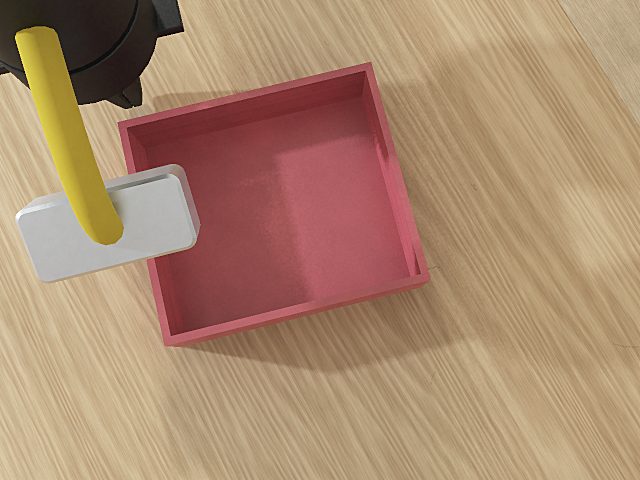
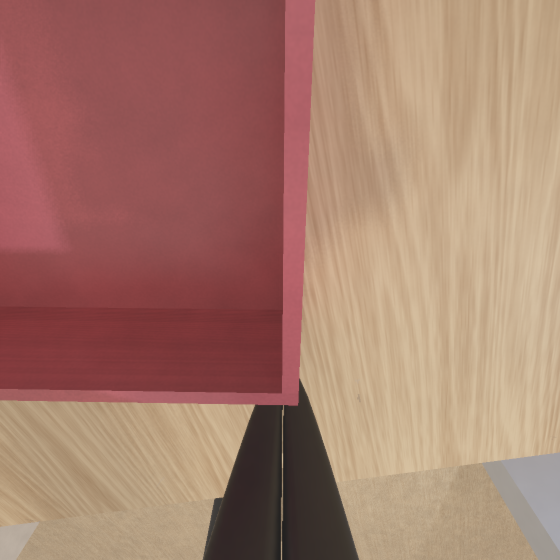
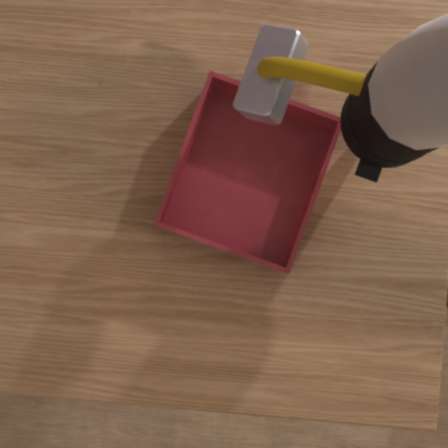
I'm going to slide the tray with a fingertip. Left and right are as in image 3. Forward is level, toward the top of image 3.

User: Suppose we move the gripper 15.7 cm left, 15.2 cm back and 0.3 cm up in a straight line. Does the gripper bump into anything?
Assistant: Yes.
